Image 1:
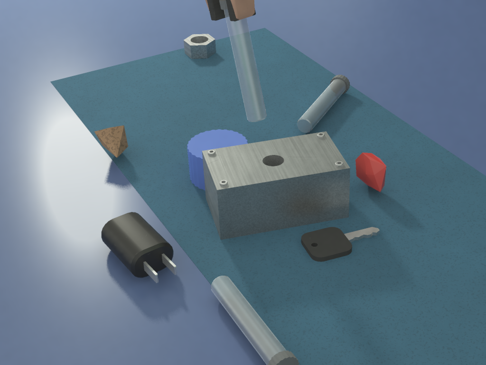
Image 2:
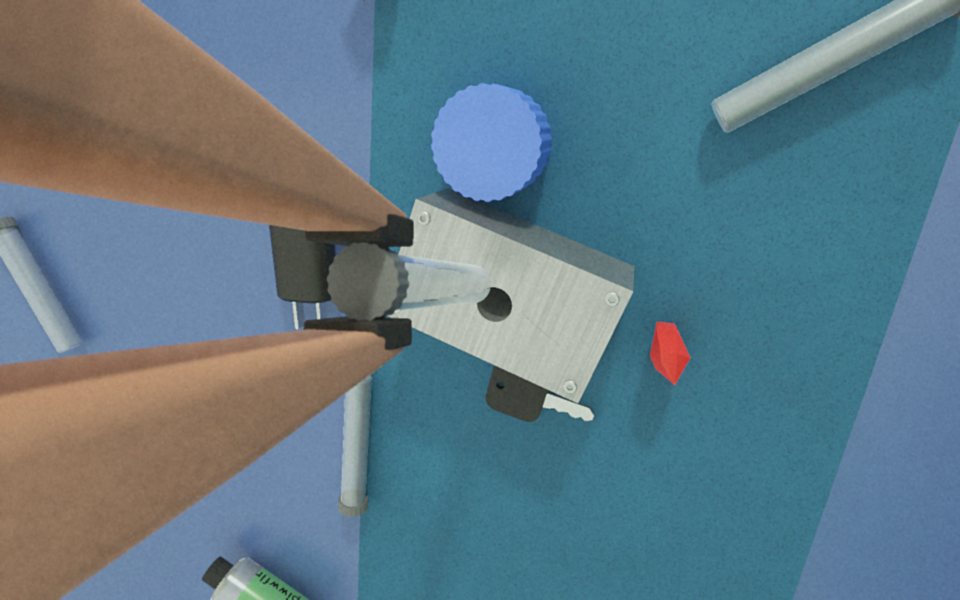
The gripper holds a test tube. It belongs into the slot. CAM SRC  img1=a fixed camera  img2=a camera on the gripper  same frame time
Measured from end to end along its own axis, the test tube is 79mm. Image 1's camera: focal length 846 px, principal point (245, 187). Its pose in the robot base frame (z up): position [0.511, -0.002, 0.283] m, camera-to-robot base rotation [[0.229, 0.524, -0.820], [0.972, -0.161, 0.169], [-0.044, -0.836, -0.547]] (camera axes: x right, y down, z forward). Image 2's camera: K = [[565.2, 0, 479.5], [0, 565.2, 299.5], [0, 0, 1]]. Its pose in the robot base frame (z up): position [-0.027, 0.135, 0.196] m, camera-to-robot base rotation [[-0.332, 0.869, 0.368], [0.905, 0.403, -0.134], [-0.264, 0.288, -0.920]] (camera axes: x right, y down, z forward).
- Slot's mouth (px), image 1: (273, 160)
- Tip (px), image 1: (257, 119)
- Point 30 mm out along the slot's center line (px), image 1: (272, 120)
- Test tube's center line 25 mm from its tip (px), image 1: (249, 82)
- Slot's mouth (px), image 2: (494, 304)
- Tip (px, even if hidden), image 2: (473, 284)
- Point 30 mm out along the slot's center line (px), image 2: (472, 331)
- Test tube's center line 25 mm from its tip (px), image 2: (448, 283)
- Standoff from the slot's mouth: 25 mm
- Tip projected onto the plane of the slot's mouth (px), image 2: (491, 266)
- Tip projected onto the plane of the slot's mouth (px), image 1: (258, 151)
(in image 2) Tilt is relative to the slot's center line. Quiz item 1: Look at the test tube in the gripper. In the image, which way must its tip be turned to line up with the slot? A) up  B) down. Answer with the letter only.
A
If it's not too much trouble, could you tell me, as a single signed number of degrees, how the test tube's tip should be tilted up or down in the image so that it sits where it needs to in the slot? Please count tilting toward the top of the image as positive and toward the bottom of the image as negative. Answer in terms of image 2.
+16°
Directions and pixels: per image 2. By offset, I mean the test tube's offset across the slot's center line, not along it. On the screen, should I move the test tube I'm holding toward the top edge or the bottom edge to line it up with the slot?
bottom
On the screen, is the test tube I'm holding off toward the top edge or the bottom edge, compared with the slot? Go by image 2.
top
